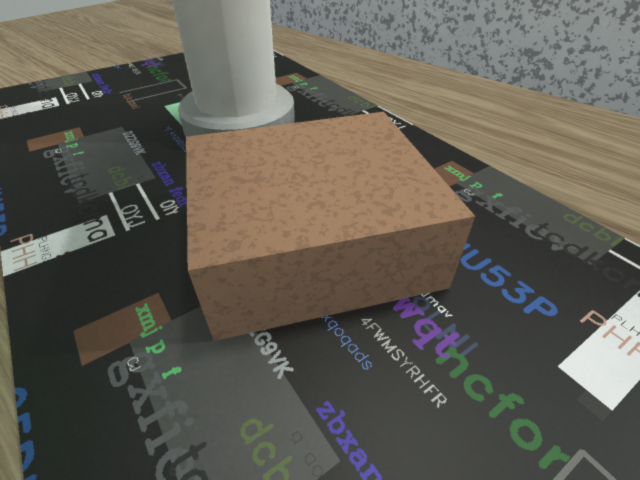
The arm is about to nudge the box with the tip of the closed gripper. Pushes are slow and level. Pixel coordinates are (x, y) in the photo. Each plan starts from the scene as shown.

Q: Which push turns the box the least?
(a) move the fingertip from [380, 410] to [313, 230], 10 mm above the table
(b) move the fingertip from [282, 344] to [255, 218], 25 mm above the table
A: (a)

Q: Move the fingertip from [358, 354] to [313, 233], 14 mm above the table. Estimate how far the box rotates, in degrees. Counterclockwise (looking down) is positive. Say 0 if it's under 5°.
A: 0

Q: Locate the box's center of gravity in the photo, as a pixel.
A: [311, 208]

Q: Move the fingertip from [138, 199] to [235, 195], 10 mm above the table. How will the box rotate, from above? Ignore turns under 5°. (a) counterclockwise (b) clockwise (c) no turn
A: b

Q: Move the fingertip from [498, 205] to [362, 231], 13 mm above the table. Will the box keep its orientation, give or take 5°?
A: No

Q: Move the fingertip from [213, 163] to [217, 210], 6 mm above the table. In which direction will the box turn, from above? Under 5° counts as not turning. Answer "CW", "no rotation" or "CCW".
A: CCW

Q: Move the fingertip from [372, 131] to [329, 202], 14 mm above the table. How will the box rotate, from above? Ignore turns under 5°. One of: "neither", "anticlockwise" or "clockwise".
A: clockwise
